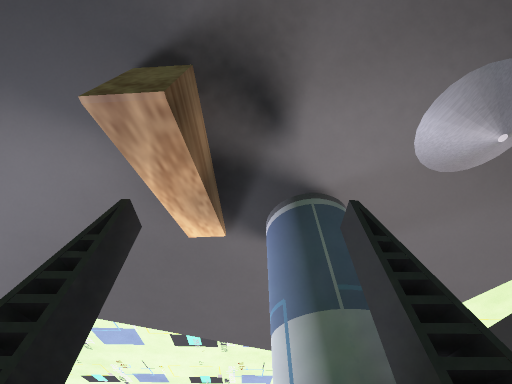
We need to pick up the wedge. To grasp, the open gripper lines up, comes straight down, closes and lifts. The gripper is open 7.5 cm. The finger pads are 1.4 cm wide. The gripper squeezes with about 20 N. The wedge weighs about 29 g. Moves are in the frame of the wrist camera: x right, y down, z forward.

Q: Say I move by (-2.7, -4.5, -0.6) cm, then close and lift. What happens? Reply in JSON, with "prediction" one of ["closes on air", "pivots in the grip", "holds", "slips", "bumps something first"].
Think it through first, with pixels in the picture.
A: Open fingertips: (46, 81) and (271, 82)
Their height above the table: 2.0 cm
Way in: clear.
The fingers overlap it by 1.7 cm from their tips.
Width at the pads: 2.3 cm
Once gripped, the pads press on it head-on.
Weight: about 29 g
Center of mass: (177, 160), 3.4 cm horizontally from the middle of where it's gripped
The pads can hold that.
Answer: {"prediction": "holds"}
